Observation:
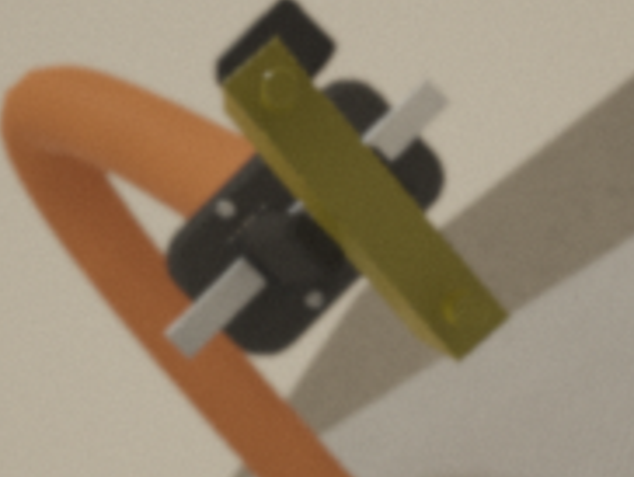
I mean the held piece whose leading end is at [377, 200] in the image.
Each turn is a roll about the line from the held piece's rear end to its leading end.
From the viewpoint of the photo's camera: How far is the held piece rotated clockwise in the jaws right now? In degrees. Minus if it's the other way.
4

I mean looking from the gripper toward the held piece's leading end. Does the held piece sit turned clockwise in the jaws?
No
